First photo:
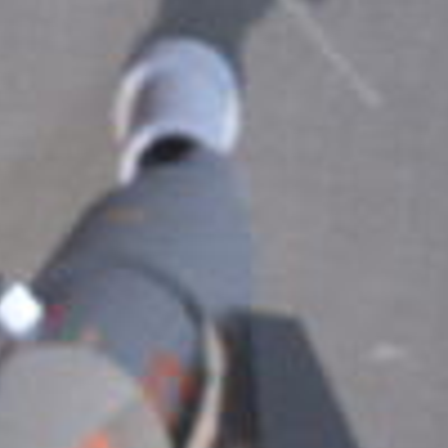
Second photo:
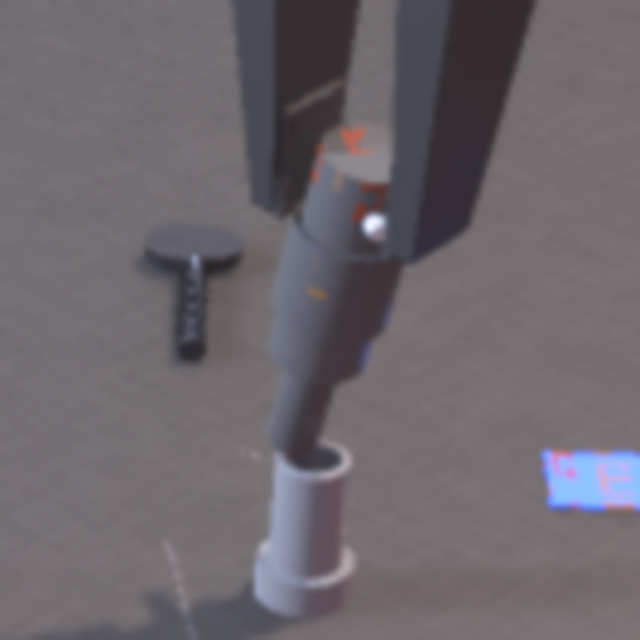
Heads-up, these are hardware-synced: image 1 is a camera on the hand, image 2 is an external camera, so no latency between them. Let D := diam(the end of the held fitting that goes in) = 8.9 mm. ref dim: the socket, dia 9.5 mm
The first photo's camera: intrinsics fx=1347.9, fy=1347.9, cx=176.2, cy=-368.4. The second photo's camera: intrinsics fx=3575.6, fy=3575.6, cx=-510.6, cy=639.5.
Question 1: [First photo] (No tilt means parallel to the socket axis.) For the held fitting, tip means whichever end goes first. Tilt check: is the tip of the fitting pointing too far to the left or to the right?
right
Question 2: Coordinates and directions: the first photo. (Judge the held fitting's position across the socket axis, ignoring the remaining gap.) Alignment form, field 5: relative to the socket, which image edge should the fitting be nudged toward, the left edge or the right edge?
Left edge
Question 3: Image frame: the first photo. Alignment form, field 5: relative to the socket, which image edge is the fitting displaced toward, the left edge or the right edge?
Right edge
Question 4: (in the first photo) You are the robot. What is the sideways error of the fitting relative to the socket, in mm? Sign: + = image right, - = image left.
+5 mm
